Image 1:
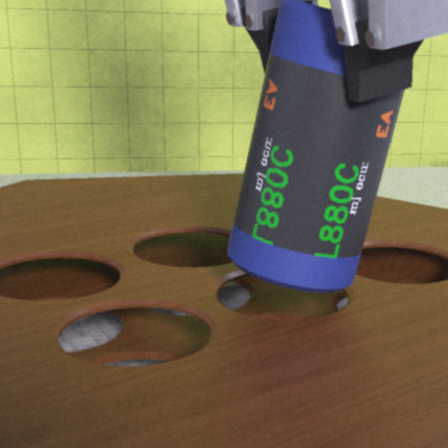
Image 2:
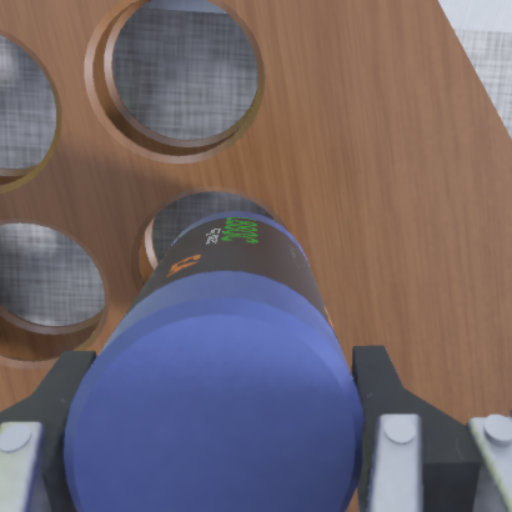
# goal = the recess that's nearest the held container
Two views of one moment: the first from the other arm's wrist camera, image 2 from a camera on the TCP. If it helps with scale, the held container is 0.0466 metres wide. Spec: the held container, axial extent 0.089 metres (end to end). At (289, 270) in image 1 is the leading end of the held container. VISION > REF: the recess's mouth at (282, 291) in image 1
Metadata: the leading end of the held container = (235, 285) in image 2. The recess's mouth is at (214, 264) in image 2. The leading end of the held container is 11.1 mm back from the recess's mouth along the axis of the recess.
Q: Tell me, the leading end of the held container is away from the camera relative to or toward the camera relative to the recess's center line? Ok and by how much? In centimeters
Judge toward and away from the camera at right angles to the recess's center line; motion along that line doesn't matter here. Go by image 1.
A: 0.7 cm toward

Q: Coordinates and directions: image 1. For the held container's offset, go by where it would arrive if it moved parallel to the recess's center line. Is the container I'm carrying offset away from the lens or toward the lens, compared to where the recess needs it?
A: It's offset toward the lens.

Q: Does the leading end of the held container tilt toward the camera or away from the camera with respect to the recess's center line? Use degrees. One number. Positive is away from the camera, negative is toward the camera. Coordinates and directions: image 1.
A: -4.1

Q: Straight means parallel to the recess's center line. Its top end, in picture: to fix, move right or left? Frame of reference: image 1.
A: left

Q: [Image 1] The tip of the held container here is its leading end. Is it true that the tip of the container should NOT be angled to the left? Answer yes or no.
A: yes
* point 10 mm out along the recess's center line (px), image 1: (283, 265)
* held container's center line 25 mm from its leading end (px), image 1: (305, 203)
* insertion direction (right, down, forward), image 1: [-0.05, 0.92, 0.40]
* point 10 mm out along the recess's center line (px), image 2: (211, 279)
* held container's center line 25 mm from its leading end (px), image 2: (232, 312)
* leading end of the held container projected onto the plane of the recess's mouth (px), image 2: (237, 269)
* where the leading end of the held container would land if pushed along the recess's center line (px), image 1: (288, 298)

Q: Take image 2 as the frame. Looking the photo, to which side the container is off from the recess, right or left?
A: Right

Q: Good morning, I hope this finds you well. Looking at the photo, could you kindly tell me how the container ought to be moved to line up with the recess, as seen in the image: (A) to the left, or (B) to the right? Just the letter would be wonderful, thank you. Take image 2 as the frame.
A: A
